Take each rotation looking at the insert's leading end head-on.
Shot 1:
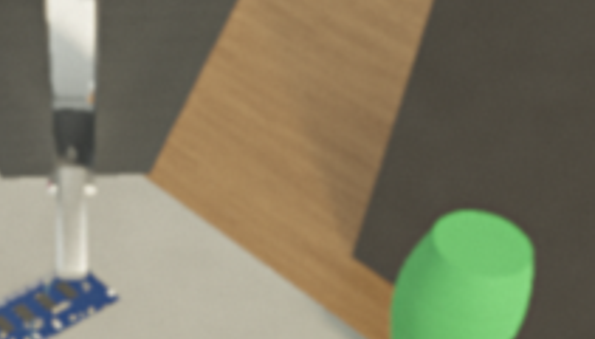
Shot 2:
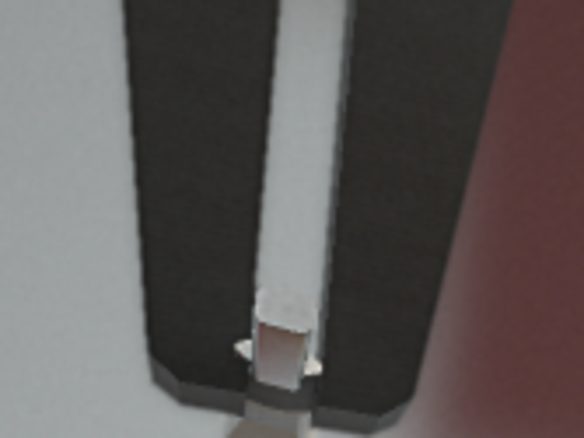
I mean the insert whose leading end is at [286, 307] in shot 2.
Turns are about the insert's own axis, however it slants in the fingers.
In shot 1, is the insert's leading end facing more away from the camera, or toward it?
toward
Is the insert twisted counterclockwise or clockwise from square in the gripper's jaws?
clockwise
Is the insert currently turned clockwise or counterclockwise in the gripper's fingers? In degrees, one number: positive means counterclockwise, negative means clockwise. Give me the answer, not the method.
-5.4
